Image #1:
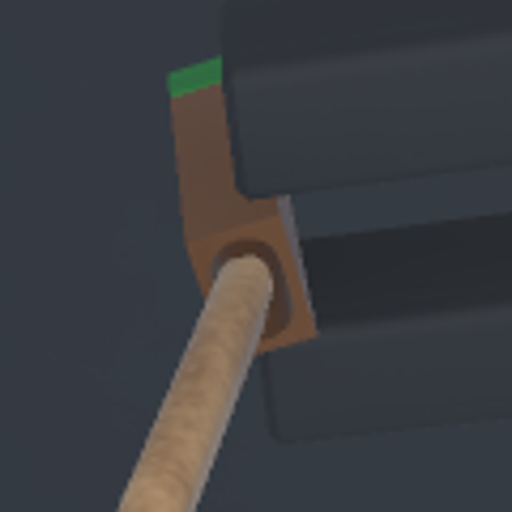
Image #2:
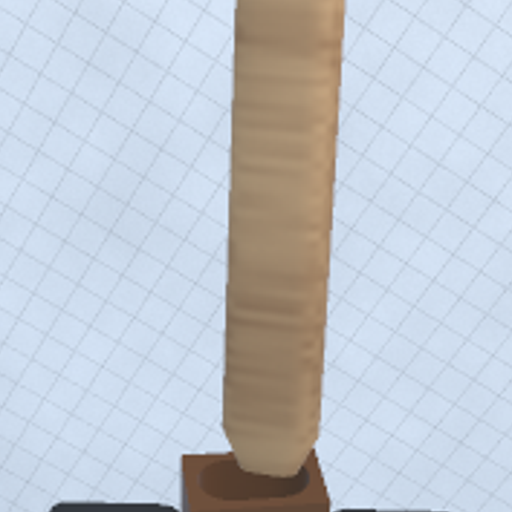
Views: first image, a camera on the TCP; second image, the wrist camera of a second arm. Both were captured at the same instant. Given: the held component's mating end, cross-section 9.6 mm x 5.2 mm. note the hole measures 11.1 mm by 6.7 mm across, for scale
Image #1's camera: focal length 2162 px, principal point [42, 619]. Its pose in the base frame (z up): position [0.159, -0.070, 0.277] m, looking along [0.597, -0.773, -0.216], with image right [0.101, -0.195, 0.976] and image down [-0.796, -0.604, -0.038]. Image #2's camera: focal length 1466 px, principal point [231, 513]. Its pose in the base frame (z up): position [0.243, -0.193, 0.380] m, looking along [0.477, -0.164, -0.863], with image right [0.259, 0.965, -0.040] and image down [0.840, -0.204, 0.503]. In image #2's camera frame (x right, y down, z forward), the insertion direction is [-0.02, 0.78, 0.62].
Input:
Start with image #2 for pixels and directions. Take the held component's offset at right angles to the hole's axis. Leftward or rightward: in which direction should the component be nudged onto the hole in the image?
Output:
Leftward

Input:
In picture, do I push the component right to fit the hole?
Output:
No

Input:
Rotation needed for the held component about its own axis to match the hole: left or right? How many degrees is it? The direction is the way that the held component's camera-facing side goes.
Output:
27 deg right

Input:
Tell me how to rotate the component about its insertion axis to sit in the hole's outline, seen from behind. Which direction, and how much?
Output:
Counterclockwise, 27 degrees

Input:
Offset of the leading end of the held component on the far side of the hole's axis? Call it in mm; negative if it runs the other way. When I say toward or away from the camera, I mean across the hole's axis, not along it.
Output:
0.3

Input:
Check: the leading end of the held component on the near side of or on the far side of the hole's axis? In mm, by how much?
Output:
0.3 mm to the far side

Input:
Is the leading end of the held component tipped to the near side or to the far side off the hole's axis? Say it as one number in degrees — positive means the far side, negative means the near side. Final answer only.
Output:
-15

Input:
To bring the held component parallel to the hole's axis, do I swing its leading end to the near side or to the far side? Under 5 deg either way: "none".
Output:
far side

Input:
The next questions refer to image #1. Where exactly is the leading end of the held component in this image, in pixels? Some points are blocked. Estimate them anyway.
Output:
[248, 282]

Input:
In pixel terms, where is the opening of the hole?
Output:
[252, 290]

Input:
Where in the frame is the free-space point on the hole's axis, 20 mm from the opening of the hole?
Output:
[268, 393]

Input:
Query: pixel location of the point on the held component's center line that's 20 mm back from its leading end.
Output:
[205, 389]

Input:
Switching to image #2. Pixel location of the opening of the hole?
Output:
[254, 478]

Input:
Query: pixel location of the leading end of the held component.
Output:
[268, 468]

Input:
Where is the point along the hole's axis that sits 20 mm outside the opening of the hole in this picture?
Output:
[260, 301]

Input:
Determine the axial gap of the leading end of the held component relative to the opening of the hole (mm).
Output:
1.1

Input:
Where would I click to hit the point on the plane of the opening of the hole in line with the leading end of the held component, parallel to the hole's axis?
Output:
[268, 477]

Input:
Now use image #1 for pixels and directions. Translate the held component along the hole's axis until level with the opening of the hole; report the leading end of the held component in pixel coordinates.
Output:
[247, 277]
